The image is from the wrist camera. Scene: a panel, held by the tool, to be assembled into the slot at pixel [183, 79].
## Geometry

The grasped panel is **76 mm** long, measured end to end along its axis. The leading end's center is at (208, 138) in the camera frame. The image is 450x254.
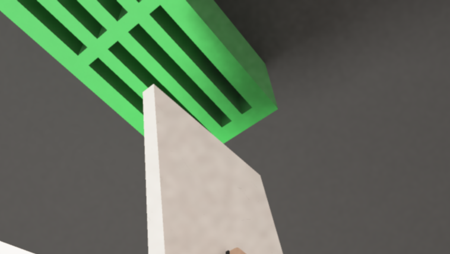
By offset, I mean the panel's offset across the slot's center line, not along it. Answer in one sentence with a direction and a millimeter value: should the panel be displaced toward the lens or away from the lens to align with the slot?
It should be displaced 1.8 mm away from the lens.

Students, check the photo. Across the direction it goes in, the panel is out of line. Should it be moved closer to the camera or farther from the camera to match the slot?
Farther

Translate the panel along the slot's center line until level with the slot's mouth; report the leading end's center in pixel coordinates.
(204, 76)

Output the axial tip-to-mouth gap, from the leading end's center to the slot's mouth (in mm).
47.3

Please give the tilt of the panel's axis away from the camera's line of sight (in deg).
44

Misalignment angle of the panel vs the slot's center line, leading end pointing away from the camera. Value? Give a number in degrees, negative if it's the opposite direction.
-6

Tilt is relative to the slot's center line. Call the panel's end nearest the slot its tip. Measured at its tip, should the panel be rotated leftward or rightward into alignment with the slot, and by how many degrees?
Rightward, 6°

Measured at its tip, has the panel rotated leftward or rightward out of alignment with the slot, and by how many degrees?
Leftward, 6°

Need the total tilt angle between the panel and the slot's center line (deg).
8
